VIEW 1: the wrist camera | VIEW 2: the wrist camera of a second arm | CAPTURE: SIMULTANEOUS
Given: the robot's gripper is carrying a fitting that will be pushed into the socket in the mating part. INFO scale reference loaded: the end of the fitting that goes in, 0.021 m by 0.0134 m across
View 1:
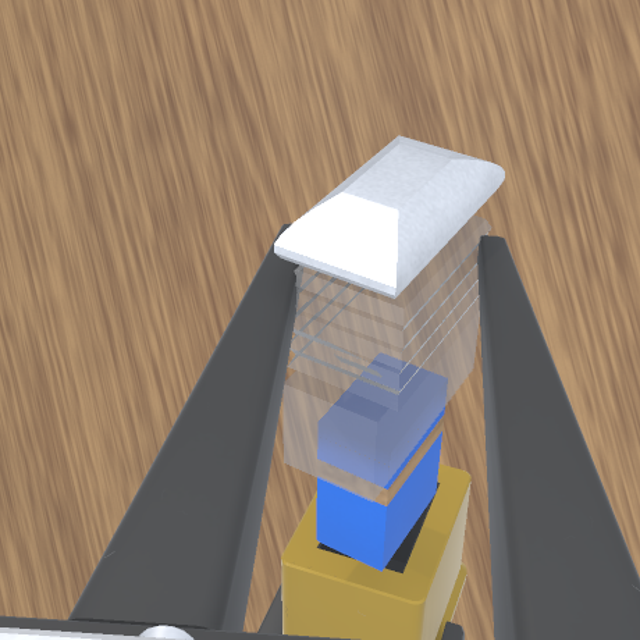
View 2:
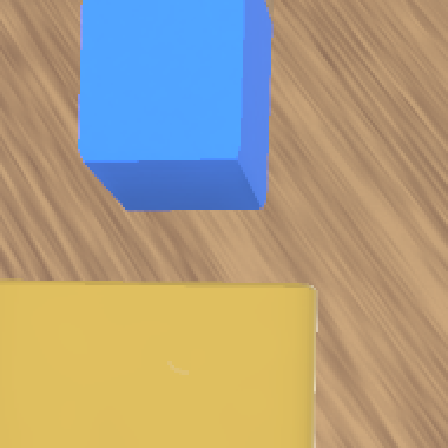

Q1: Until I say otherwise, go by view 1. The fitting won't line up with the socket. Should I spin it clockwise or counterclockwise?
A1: Spin it 10° counterclockwise.

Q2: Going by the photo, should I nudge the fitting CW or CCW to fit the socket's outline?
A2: Nudge it 10° CCW.

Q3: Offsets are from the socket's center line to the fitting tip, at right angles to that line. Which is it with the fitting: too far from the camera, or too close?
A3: Too close to the camera, 10.3 mm.

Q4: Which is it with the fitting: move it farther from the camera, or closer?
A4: Move it farther from the camera, 10.3 mm.

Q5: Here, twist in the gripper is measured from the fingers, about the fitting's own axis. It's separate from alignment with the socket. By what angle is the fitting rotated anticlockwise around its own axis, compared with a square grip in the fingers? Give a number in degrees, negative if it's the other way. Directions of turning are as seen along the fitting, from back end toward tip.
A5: -26

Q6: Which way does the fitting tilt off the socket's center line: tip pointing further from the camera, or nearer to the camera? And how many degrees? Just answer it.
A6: Further, 1 degree

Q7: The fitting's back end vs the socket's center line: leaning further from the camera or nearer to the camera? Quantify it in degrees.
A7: Nearer, 1 degree

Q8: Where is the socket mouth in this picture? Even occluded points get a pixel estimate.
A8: [380, 514]

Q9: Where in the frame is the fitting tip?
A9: [377, 519]

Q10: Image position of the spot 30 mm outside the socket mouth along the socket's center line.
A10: [387, 397]

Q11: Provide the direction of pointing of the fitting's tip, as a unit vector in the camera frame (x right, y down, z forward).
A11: [-0.04, 0.82, 0.57]

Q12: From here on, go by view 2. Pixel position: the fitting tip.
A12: [177, 186]

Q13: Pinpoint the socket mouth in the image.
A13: [148, 314]

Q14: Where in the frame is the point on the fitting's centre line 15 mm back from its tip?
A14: [182, 12]

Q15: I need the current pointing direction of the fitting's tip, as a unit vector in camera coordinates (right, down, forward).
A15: [-0.03, 1.00, 0.04]

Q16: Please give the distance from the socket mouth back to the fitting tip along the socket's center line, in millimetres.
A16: 9.6 mm

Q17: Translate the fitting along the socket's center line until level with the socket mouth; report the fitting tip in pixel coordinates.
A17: [175, 297]

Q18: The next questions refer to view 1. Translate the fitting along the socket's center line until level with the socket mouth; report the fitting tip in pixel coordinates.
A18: [375, 554]

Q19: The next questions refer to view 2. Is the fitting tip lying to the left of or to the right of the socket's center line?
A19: Right
